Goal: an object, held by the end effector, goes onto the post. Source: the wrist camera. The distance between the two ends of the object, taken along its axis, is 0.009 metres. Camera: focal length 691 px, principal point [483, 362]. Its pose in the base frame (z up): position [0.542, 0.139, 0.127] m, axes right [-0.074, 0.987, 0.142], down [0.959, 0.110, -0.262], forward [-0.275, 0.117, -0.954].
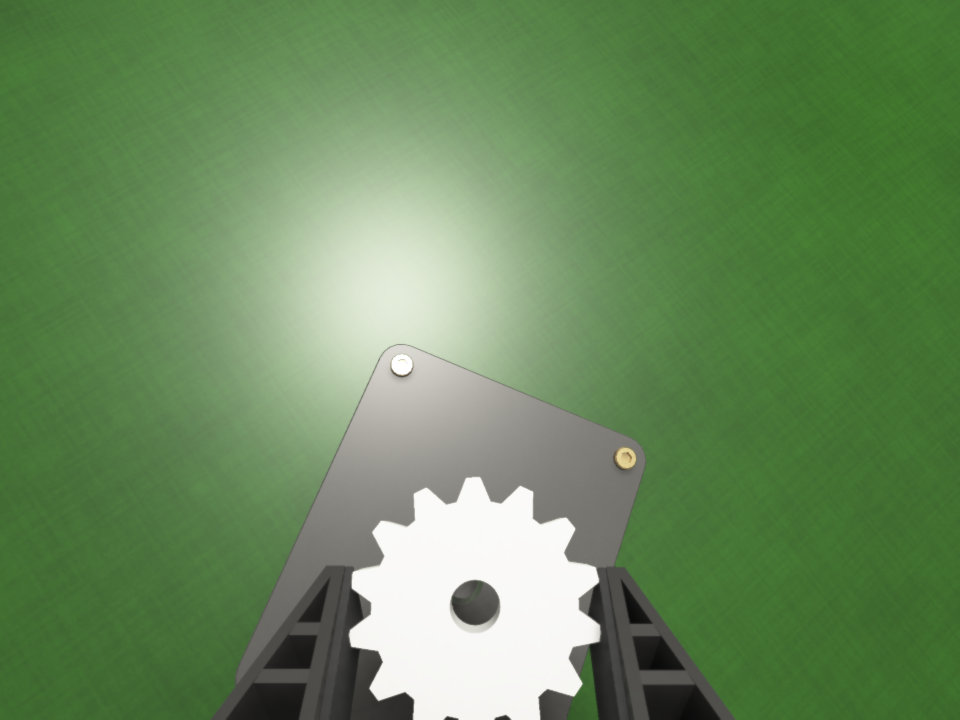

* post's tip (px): [462, 581]
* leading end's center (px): [475, 600]
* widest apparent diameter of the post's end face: 33 px
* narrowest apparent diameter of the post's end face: 31 px
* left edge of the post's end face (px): [446, 581]
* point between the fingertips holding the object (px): [475, 594]
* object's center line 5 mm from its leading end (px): [475, 603]
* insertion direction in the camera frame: [-0.14, 0.26, 0.95]
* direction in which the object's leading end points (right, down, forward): [-0.01, 0.23, 0.97]

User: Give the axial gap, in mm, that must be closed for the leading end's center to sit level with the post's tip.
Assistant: Hard to tell from nearly end-on: roughly 0 to 12 mm. A look from the side would settle it.
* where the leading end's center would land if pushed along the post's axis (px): [472, 598]

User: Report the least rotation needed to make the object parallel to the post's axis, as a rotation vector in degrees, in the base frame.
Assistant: [-7, -3, 0]

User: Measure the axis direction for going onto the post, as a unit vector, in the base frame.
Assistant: [0.00, 0.00, -1.00]

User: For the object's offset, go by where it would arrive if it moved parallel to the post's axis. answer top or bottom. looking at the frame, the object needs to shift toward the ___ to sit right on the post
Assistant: top

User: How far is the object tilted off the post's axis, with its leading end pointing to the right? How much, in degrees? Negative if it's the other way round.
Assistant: 8

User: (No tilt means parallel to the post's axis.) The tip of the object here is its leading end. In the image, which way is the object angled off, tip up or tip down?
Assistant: Tip up

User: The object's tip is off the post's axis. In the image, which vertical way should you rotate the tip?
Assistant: Down

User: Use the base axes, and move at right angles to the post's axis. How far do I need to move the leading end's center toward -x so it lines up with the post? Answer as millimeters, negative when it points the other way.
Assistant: 3

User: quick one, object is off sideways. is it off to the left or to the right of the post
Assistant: to the right

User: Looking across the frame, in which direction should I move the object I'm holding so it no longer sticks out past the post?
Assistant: To the left.

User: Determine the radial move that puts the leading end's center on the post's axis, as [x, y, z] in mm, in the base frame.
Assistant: [-2.5, -1.9, 0.0]
